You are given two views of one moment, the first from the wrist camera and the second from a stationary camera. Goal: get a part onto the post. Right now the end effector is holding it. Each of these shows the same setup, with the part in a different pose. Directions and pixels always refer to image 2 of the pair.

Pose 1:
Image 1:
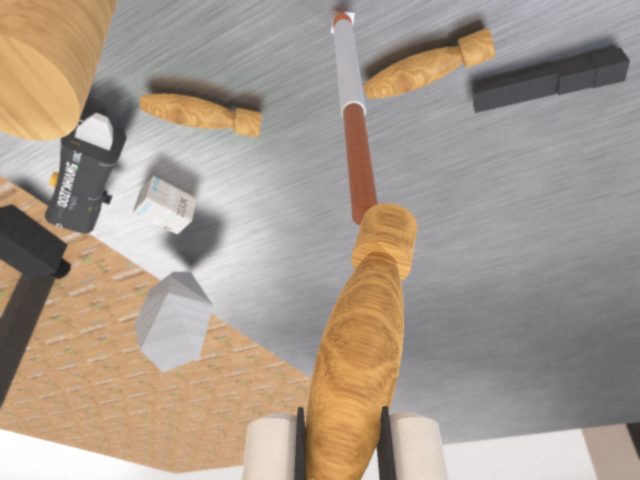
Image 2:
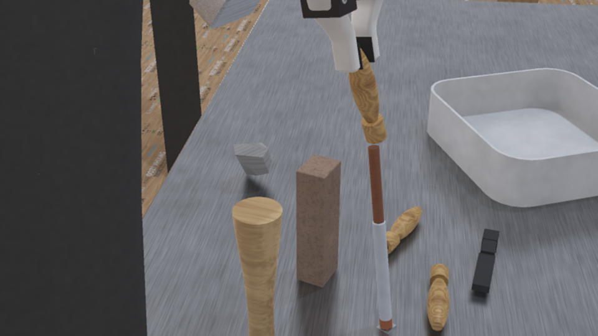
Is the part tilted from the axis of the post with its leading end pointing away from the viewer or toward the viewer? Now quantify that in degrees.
13° away
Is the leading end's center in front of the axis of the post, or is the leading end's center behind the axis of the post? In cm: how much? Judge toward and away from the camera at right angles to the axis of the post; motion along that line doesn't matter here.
0.51 cm behind
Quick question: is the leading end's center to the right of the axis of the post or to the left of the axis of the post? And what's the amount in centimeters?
0.22 cm right
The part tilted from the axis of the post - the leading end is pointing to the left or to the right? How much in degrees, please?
8° right

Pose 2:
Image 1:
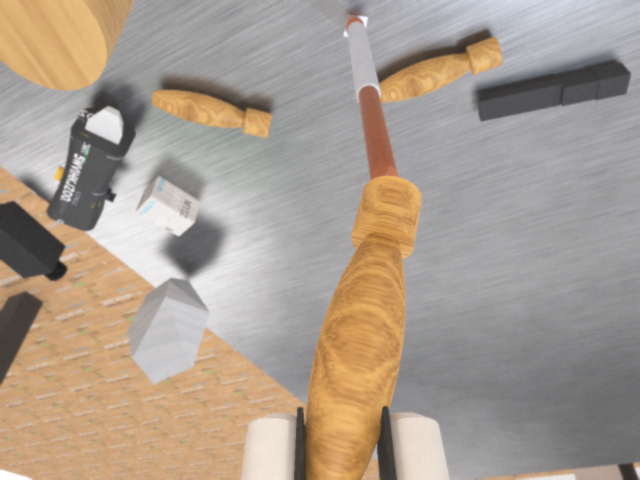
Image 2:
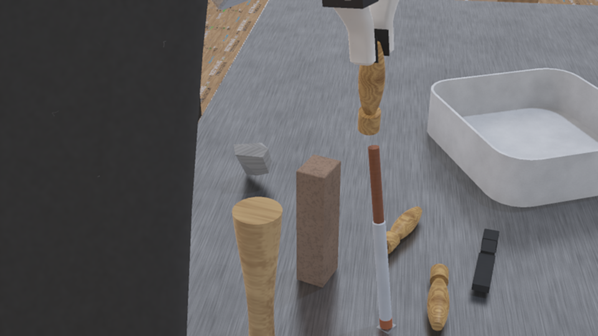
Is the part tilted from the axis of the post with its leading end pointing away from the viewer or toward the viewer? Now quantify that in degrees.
20° away
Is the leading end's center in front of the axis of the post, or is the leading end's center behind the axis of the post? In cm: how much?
0.16 cm behind
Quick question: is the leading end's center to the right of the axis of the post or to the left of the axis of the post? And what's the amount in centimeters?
0.21 cm left
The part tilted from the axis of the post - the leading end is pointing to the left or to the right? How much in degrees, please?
6° left

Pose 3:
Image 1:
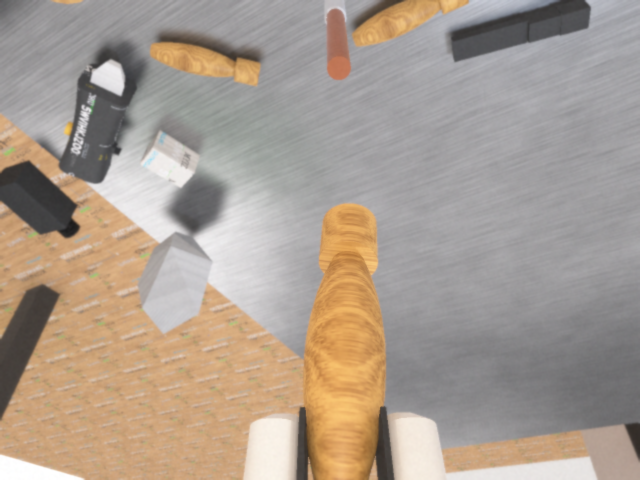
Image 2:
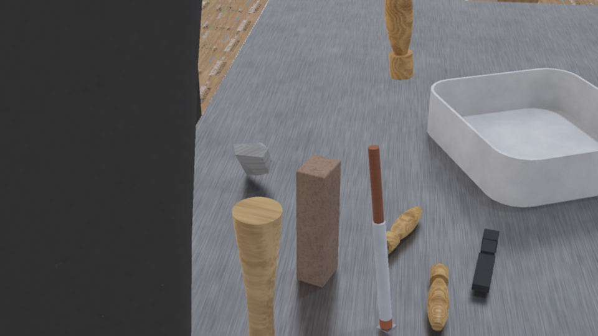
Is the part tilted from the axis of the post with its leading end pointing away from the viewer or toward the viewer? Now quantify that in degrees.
4° away
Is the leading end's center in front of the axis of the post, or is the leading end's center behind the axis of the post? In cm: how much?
0.95 cm in front
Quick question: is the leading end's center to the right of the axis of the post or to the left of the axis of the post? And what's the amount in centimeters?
1.91 cm right
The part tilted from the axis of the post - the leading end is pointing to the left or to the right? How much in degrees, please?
0°
